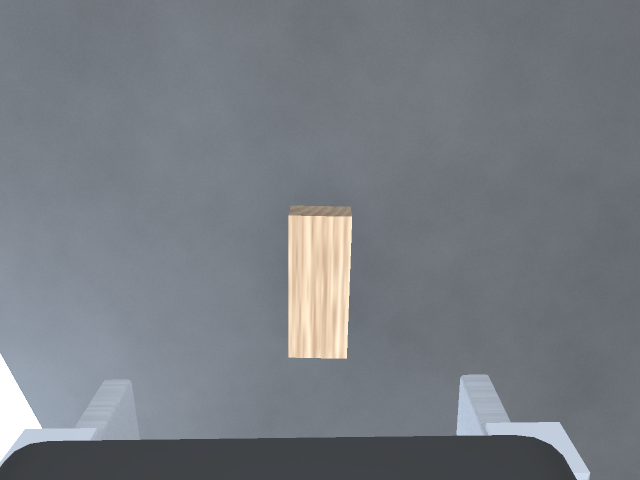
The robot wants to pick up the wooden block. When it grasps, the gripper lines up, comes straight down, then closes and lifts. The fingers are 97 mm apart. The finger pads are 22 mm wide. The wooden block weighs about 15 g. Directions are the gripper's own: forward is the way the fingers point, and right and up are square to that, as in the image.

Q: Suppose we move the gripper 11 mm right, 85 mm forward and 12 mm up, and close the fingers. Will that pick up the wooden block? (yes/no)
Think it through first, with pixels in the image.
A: Open fingertips: (216, 267) and (441, 263)
Their height above the table: 5 mm
Way in: clear.
The fingers overlap it by 9 mm from their tips.
Width at the pads: 25 mm
Once gripped, the pads press on it head-on.
Weight: about 15 g
Center of mass: (319, 283), 7 mm horizontally from the middle of where it's gripped
The pads can hold that.
Answer: yes

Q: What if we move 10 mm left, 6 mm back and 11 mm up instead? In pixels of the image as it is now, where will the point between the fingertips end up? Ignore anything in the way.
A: (261, 385)

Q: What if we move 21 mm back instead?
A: (293, 452)

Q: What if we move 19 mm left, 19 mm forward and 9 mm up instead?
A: (240, 348)
